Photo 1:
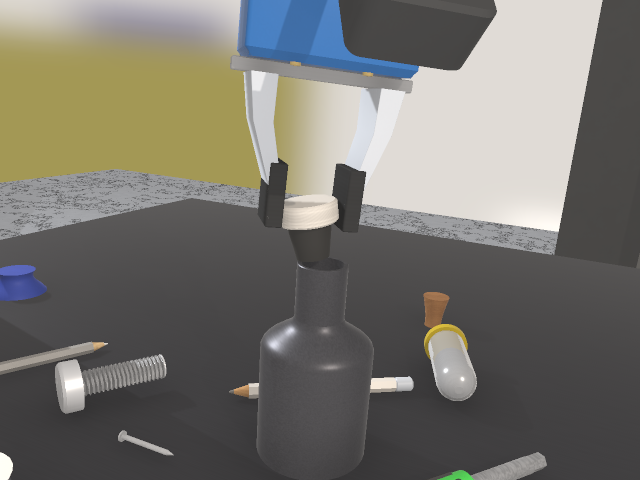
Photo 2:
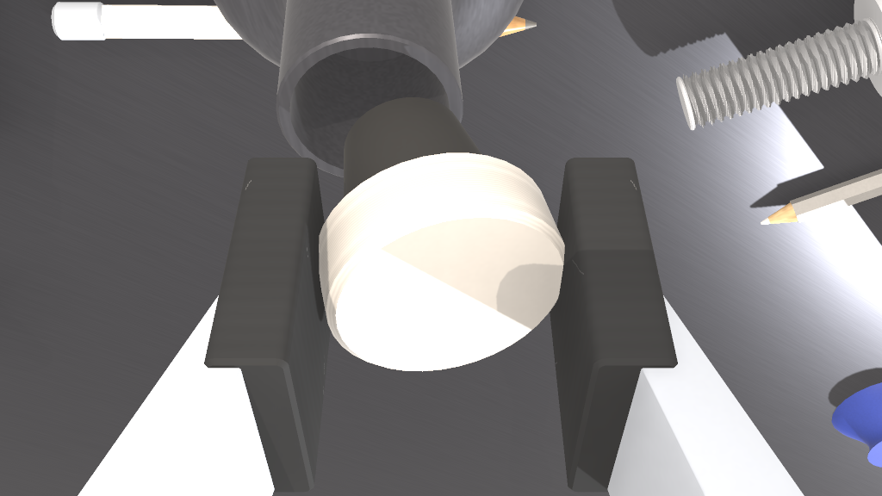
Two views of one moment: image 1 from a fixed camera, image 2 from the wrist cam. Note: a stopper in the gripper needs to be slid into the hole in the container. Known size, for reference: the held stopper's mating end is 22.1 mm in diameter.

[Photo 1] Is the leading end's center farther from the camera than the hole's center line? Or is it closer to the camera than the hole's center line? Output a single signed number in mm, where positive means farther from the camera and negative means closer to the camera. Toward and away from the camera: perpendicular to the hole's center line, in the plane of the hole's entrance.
+2.5

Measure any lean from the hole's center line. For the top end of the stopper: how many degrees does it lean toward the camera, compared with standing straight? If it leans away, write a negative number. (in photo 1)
+2.2°

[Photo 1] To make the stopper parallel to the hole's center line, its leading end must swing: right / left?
Left

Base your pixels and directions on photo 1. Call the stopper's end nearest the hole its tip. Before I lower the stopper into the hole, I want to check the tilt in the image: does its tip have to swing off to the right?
No

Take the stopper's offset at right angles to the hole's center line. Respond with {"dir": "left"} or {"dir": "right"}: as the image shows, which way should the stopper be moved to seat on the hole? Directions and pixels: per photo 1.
{"dir": "right"}

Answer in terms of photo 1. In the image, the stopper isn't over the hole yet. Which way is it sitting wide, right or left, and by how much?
Left, 5.4 mm
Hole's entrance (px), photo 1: (323, 263)
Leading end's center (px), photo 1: (313, 256)
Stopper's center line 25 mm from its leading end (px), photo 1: (307, 209)
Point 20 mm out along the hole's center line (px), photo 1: (325, 225)
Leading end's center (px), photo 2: (403, 145)
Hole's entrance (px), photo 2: (370, 114)
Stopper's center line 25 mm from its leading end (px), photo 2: (443, 273)
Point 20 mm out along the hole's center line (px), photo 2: (371, 213)
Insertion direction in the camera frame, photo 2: [-0.06, -0.74, 0.67]
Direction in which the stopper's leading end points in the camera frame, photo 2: [-0.23, -0.72, 0.65]
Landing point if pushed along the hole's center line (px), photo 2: (403, 133)
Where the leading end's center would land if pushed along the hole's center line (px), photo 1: (312, 261)
